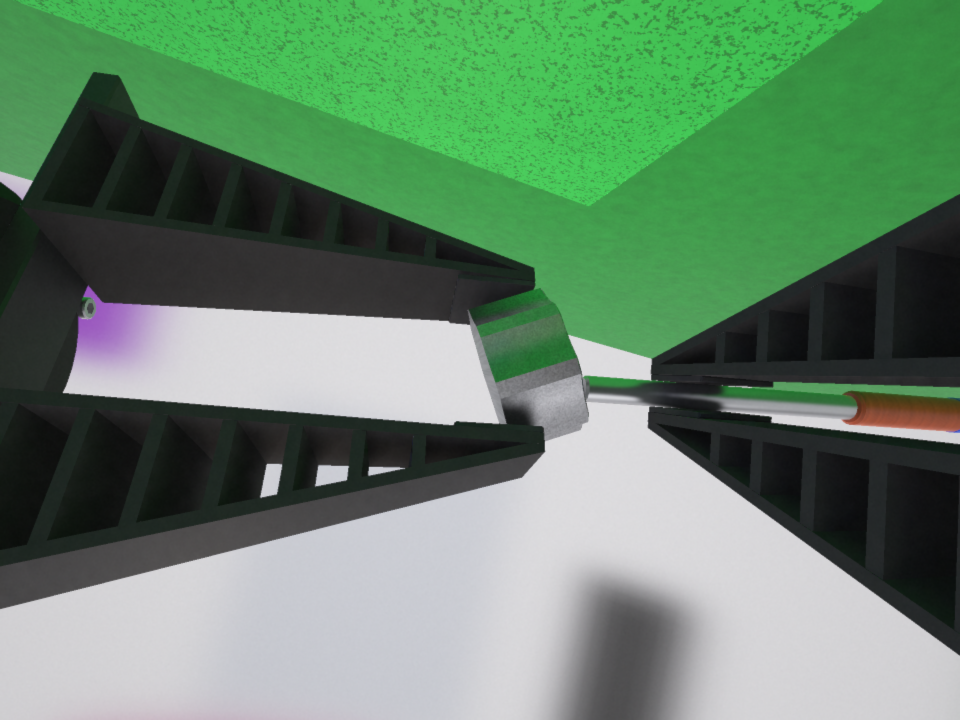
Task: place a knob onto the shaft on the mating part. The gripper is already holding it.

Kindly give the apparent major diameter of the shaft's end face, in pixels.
21 px
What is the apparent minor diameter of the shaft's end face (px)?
7 px
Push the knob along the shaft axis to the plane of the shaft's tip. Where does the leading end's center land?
(590, 361)
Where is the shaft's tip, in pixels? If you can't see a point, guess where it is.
(582, 388)
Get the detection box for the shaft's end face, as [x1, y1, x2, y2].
[578, 377, 586, 398]
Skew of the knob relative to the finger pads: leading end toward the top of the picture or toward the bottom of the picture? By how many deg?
Up, 16.6°
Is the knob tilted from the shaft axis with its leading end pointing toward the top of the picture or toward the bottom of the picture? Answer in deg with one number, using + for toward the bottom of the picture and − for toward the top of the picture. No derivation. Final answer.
-21.4
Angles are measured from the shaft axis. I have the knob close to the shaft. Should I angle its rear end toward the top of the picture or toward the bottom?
Top
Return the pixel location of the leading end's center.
(560, 358)
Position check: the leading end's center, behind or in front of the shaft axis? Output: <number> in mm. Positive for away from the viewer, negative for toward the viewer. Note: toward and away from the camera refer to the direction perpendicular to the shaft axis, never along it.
-3.5
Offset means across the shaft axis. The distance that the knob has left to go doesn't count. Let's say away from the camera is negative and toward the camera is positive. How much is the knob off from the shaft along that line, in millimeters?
+3.5 mm
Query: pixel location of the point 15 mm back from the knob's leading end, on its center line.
(491, 380)
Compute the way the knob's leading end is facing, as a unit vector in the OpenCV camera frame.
[0.95, -0.29, 0.05]
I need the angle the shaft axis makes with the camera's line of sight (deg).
70.4°
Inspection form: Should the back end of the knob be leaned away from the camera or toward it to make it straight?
The back end should be leaned 5.2° toward the camera.
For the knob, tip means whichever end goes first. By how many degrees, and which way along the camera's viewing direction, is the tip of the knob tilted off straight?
5.2° toward the camera
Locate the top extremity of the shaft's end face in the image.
(583, 377)
